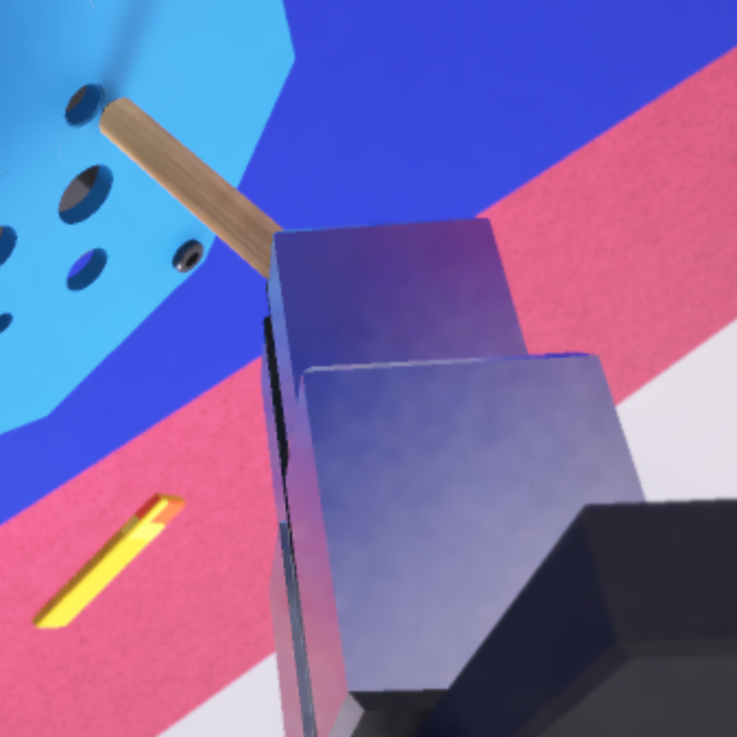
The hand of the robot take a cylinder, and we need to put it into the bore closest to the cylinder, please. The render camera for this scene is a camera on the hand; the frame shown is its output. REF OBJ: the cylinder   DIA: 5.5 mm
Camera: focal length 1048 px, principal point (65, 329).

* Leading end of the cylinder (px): (112, 112)
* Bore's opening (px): (84, 105)
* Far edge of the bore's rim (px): (95, 113)
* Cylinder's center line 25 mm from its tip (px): (243, 226)
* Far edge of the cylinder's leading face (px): (118, 118)
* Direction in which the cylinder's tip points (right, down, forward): [-0.59, -0.63, 0.50]
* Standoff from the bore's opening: 1 mm
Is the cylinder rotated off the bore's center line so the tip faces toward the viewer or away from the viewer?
Away
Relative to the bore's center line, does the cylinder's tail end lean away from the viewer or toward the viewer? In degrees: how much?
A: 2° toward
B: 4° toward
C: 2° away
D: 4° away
A
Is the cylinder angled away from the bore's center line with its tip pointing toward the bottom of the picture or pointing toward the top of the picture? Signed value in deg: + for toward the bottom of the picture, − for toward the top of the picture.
-2
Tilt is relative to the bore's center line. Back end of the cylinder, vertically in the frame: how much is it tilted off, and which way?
2°, down
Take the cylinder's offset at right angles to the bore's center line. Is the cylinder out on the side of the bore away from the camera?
Yes
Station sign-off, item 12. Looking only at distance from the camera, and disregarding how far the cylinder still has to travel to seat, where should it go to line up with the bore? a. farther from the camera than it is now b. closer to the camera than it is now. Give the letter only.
b
